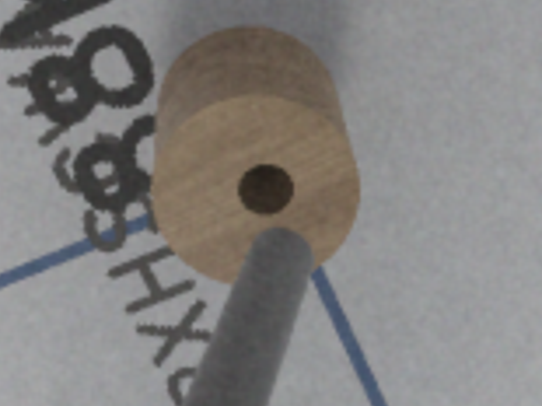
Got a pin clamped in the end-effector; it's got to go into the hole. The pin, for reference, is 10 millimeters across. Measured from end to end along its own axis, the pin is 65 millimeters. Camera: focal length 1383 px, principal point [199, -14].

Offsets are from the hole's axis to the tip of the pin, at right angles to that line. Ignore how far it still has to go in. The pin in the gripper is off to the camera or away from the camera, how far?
To the camera, 10.8 mm.
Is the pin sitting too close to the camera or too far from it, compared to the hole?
Too close
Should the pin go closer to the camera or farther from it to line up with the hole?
Farther
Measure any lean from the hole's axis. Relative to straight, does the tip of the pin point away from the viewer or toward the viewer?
away
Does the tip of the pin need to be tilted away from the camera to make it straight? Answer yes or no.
no
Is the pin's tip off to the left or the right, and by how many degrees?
The right, 13.3°
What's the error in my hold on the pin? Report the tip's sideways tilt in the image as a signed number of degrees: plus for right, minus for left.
13.3°
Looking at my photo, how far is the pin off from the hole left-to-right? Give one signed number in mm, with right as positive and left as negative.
+1.5 mm
